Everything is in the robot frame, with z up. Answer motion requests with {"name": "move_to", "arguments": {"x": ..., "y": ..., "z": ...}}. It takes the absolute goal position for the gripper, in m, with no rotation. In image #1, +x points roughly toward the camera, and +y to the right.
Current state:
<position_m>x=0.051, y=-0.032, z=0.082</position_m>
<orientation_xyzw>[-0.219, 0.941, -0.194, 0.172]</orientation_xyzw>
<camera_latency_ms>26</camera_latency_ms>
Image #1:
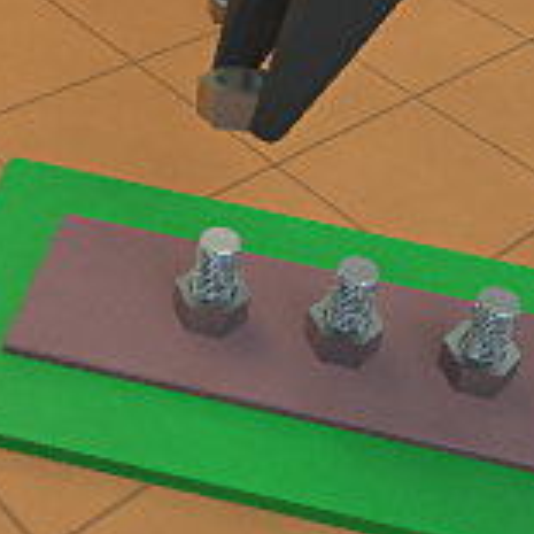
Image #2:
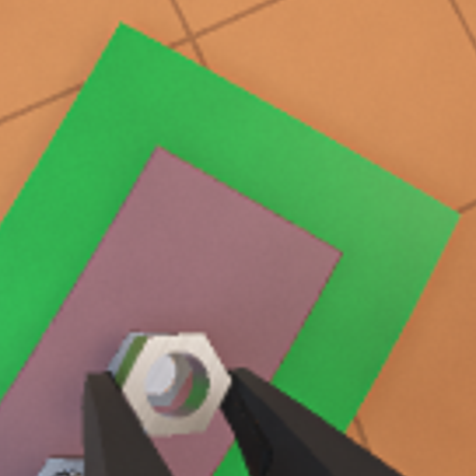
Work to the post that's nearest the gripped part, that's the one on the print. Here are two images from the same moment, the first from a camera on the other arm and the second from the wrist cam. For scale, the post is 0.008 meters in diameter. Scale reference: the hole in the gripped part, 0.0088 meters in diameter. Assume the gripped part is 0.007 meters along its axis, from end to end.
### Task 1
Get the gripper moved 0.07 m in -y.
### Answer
{"name": "move_to", "arguments": {"x": 0.051, "y": -0.102, "z": 0.082}}

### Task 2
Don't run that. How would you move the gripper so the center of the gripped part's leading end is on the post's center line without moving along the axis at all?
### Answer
{"name": "move_to", "arguments": {"x": 0.051, "y": -0.032, "z": 0.082}}

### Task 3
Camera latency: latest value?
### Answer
26 ms
